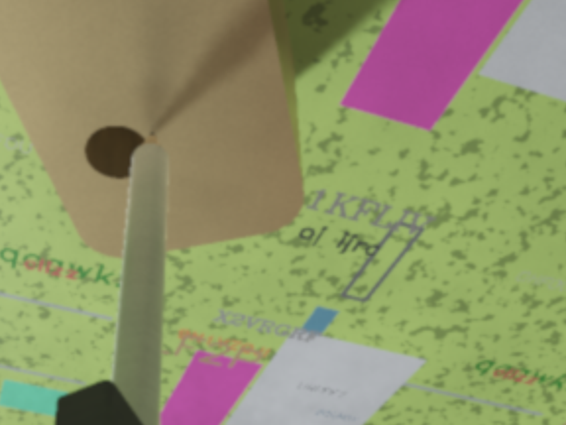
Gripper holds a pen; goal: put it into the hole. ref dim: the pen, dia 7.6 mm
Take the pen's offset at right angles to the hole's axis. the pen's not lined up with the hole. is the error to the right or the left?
to the right
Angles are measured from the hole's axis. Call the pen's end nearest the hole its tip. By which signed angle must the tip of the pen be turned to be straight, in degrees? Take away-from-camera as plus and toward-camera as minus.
-9.1°
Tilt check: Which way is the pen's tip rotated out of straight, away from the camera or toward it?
The tip is rotated 9.1° away from the camera.
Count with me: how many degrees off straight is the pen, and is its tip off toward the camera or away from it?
9.1 degrees, away from the camera.
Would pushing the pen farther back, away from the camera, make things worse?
No
